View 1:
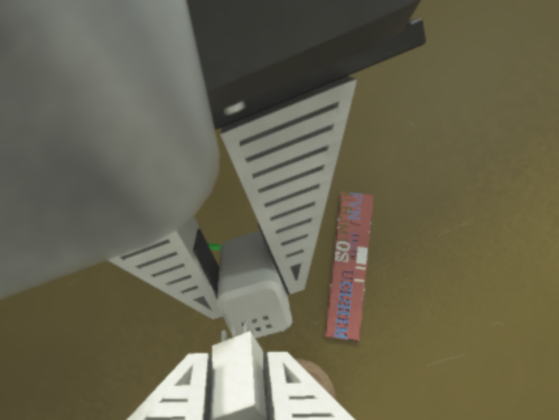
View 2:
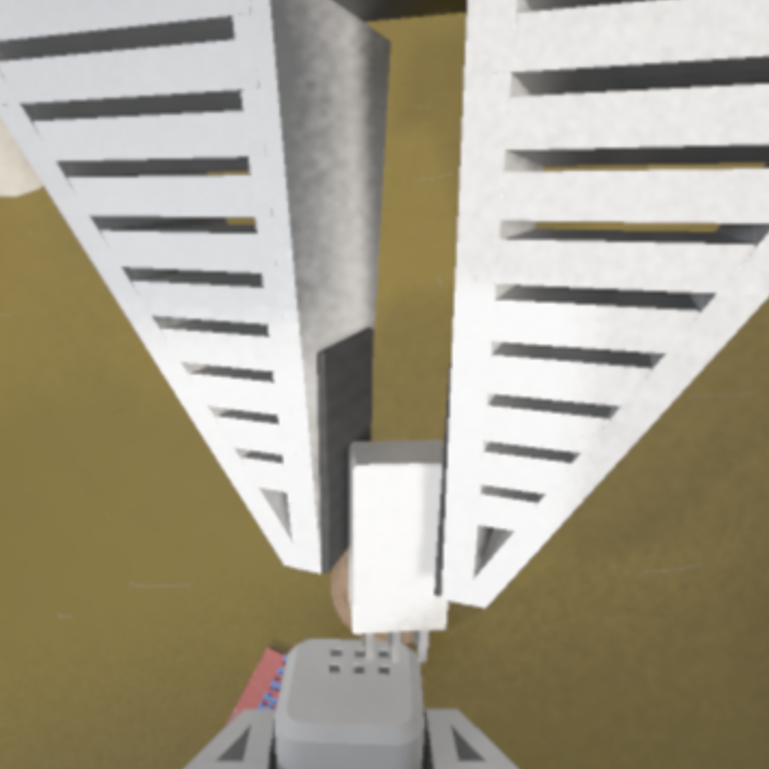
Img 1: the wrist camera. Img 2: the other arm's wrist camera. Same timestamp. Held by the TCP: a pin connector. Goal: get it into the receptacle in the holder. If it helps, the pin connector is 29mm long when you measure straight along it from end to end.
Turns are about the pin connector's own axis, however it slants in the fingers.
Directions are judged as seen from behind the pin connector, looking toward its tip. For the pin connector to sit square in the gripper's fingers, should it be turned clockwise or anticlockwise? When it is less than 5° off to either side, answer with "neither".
Clockwise
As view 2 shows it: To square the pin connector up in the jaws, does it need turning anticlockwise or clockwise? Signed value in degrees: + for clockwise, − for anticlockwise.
26
